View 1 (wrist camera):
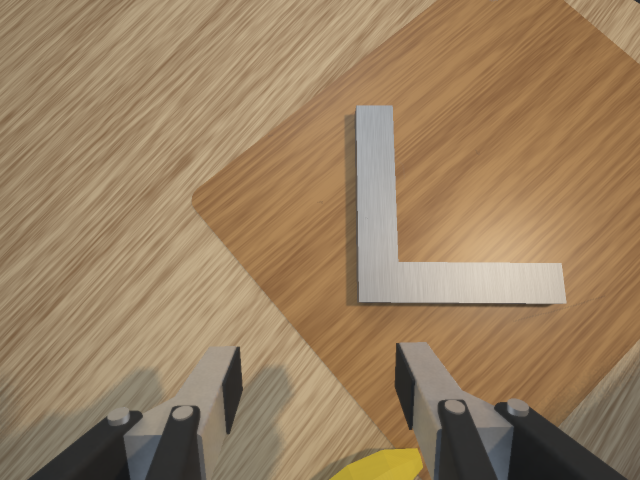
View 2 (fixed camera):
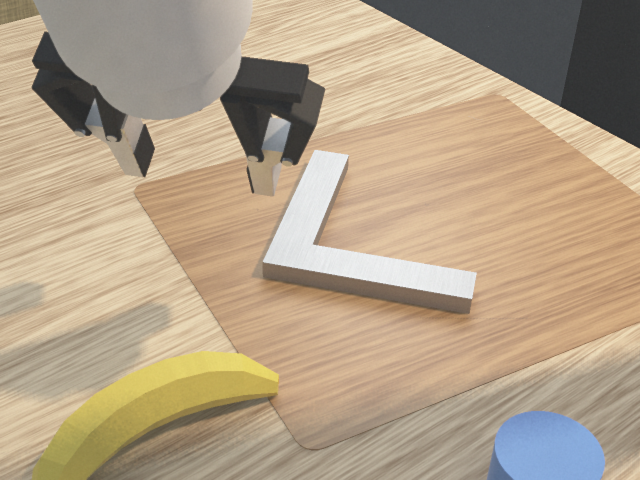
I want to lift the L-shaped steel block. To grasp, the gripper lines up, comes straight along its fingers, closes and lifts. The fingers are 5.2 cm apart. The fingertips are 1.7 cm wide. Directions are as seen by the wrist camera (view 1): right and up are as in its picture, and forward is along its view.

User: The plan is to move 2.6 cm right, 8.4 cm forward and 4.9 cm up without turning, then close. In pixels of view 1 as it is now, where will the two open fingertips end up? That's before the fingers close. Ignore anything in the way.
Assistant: (319, 229) and (411, 227)

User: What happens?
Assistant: It's held firmly, and lifts cleanly.
